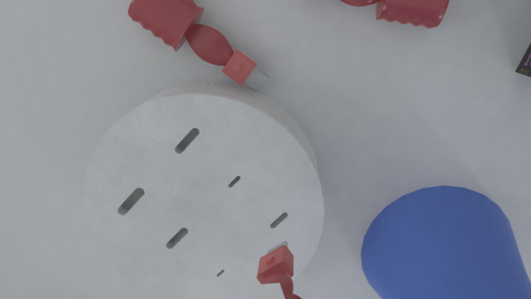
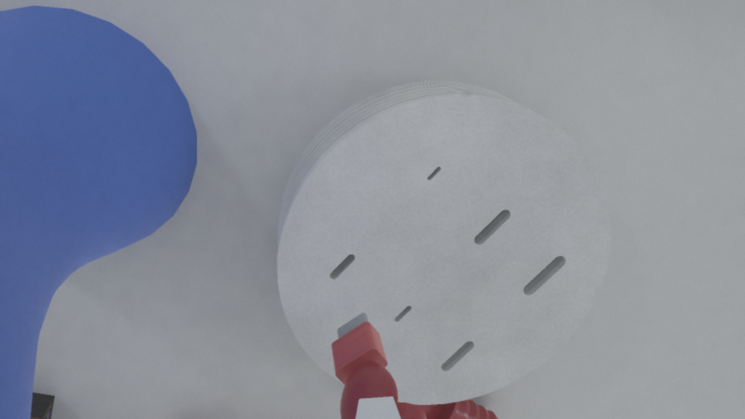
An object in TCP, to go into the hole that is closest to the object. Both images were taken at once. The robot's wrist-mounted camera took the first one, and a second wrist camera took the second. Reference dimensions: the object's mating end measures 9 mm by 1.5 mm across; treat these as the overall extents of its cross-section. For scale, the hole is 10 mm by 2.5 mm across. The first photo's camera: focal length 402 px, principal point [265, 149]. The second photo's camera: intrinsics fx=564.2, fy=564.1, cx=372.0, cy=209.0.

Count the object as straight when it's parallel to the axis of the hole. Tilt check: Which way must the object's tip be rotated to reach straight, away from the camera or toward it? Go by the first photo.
The tip must be rotated 3° toward the camera.
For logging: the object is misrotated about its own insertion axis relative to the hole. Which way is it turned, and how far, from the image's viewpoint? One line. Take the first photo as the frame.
clockwise 12 degrees
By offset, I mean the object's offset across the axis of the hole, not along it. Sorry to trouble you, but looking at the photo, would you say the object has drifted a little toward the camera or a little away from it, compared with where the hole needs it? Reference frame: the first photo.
toward
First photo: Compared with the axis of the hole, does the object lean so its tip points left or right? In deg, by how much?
right, 1°
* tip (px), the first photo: [277, 247]
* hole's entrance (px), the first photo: [278, 220]
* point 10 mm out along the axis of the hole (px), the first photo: [278, 232]
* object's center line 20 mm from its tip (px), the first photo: [274, 279]
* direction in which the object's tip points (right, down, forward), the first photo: [0.07, -0.28, 0.96]
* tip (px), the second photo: [351, 322]
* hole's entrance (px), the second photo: [342, 266]
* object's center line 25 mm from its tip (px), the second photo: [366, 390]
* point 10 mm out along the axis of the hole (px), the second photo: [345, 283]
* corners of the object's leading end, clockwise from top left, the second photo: [336, 329], [363, 311], [366, 315], [340, 332]
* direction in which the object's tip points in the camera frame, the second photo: [-0.16, -0.42, 0.89]
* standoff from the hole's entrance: 25.0 mm
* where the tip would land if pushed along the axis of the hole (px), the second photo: [342, 276]
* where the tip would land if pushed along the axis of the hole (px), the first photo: [278, 214]
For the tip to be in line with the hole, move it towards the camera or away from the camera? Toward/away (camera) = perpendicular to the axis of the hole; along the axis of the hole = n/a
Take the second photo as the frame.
towards
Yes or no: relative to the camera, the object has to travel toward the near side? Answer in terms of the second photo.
Yes
